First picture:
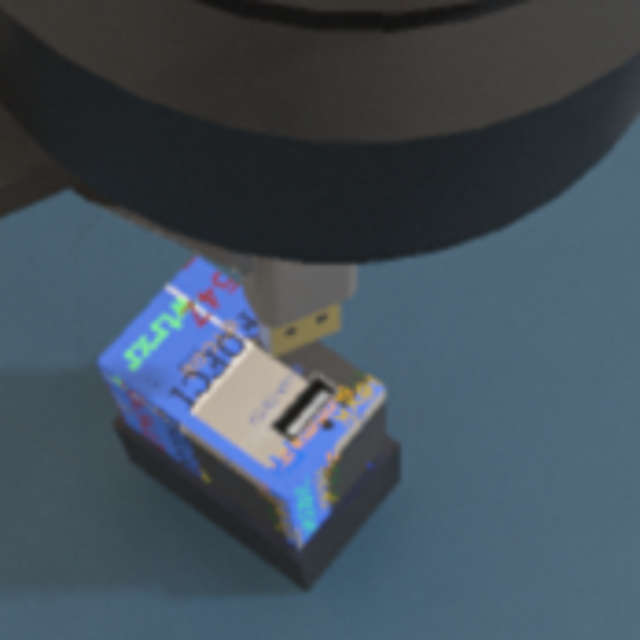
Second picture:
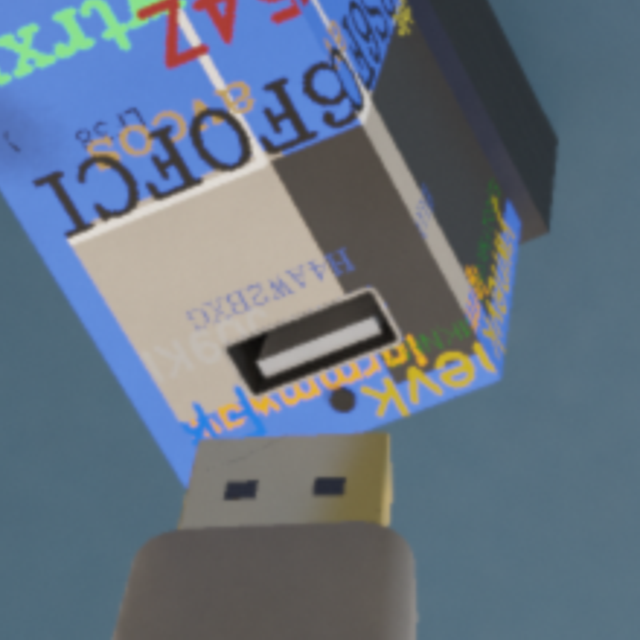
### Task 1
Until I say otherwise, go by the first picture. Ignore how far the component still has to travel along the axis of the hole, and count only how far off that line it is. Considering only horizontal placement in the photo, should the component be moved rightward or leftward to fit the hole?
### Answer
It should be moved leftward.

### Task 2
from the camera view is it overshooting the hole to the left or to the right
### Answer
to the right

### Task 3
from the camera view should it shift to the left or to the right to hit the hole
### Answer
to the left

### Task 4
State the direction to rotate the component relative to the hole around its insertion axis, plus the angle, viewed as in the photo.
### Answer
counterclockwise, 24°

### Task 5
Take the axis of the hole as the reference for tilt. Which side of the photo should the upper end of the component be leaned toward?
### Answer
The left.

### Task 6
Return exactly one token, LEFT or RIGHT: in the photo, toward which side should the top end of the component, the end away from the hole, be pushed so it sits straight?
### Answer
LEFT

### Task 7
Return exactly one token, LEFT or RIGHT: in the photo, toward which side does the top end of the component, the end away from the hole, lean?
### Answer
RIGHT

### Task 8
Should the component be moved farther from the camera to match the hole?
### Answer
No
